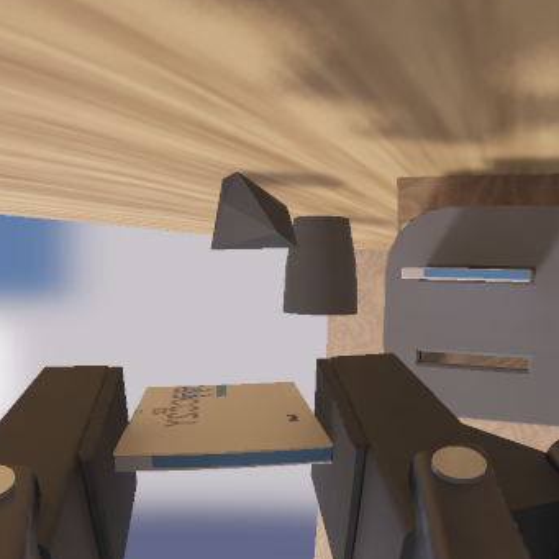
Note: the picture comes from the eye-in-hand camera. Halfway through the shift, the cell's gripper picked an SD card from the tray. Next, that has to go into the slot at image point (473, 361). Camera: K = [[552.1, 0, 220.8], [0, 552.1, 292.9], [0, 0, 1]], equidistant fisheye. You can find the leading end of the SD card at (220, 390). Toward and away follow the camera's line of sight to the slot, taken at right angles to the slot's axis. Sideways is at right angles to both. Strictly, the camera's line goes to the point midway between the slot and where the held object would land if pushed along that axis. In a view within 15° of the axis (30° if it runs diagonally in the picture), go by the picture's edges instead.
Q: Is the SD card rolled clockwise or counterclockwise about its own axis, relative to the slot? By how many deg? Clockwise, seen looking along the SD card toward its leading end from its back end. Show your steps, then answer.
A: Across its leading end, its midline runs from (147, 393) to (293, 387)
Matched to the slot, that would run from (147, 389) to (293, 390)
So it's rolled about 3° counterclockwise
=> Counterclockwise, 3°

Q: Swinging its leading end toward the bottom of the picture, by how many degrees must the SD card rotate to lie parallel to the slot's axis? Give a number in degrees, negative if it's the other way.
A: 18

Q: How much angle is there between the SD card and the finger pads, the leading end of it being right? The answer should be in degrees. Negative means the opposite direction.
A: 0

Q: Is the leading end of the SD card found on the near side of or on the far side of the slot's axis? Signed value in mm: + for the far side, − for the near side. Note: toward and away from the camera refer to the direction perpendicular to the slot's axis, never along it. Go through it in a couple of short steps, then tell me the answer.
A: Leading end at (220, 390), slot at (473, 361)
Gap along the axis ≈ 45.6 mm
Pushed straight in, it lands at (326, 355)
Its miss has a component of 127.6 px to the far side
Scale that way ≈ 4.26 px/mm
Offset = 127.6 / 4.26 = 30.0 mm
=> 30.0

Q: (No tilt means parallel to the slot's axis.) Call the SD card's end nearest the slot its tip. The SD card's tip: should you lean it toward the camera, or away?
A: toward
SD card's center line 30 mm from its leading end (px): (223, 454)
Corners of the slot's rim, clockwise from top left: (419, 351), (529, 358), (528, 371), (418, 363)
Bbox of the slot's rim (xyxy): [418, 351, 529, 371]
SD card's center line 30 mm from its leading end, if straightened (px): (85, 432)
